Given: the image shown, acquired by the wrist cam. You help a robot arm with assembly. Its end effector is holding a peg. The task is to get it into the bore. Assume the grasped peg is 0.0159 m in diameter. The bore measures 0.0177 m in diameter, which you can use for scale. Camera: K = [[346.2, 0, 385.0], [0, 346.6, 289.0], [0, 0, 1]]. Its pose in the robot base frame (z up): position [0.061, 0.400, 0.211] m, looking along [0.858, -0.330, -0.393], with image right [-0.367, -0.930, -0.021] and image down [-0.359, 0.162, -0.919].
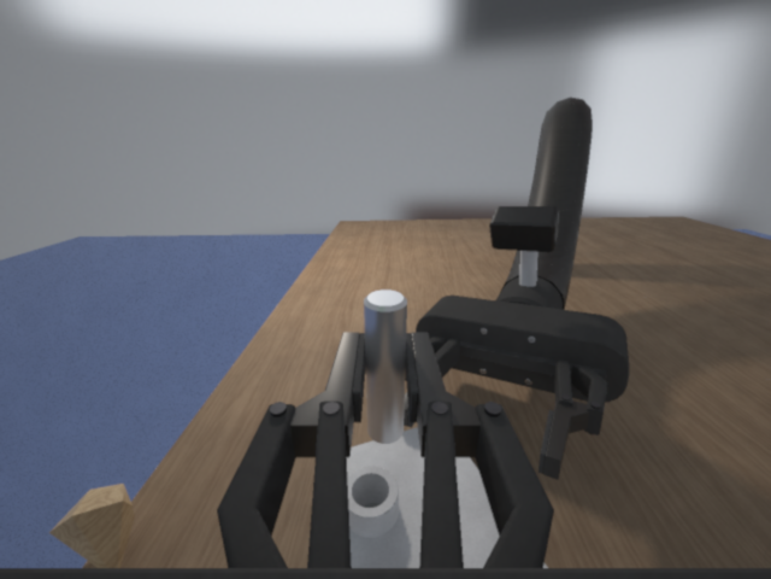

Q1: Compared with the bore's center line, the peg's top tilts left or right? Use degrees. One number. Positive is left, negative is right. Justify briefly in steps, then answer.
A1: Lower end at [385, 431]
50 mm back along its center line: [385, 335]
If it were straight, that would be at [382, 333]
The difference has a component of 2.4 px right
At about 2.6 px/mm, that's 2.4 / 2.6 = 0.9 mm
Its top leans asin(0.9 / 50) = 1° that way, so its lower end points left
Answer: -1

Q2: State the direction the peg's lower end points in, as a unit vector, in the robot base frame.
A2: [0.04, 0.01, -1.00]

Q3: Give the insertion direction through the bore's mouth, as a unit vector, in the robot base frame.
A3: [0.00, 0.00, -1.00]

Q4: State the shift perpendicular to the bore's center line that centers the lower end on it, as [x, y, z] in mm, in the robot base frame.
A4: [-1.2, 8.8, 0.0]

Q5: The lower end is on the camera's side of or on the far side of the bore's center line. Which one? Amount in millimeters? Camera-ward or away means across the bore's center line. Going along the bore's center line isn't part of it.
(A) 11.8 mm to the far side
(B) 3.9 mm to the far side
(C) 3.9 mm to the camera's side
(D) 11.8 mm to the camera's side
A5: B

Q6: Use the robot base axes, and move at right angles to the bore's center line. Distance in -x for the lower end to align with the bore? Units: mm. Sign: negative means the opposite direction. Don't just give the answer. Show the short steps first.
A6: Move right ≈ -8.0 mm, along [-0.32, -0.95, 0.00]
Move away from the camera ≈ -3.9 mm, along [0.95, -0.32, 0.00]
x: -8.0 × -0.32 + -3.9 × 0.95 = -1.1 mm
Answer: +1.1

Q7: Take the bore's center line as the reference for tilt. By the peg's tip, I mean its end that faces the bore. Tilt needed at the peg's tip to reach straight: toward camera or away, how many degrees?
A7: Toward, 2°

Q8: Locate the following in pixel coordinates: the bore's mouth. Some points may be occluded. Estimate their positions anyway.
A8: [370, 489]

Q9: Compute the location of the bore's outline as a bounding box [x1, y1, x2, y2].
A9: [351, 473, 389, 508]

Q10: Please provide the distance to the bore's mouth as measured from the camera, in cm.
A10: 18.7 cm

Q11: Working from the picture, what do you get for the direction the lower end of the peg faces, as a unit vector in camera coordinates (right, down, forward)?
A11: [0.00, 0.90, 0.43]

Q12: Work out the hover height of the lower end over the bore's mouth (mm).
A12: 31.3 mm

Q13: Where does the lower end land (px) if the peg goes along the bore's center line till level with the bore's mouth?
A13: [386, 481]
